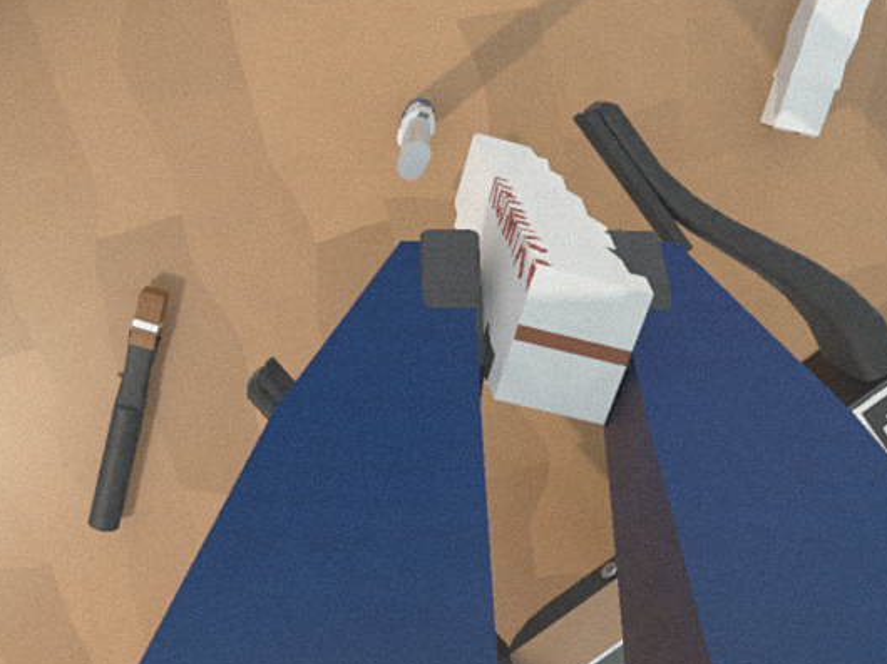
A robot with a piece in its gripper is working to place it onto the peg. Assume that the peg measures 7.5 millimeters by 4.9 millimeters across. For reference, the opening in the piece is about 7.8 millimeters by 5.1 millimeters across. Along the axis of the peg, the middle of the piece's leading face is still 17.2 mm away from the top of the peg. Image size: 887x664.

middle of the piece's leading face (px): (492, 176)
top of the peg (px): (414, 160)
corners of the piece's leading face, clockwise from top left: (474, 132), (531, 147), (509, 219), (453, 204)
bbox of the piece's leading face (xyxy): [453, 132, 531, 219]
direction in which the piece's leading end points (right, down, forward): [0.00, -0.34, 0.94]
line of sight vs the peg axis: 9 degrees
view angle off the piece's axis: 13 degrees
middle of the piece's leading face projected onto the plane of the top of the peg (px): (484, 159)
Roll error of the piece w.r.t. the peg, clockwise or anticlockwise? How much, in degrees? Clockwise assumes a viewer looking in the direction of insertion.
anticlockwise, 14 degrees
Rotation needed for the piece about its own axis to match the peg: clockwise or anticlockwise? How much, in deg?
clockwise, 14 degrees
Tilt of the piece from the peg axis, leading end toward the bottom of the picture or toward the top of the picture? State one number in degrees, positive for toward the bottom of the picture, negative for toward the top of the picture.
-1
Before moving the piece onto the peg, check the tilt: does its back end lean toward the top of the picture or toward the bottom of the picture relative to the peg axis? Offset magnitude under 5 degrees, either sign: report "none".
none
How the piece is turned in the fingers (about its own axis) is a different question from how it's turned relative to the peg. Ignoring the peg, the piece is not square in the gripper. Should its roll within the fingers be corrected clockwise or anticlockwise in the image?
Anticlockwise
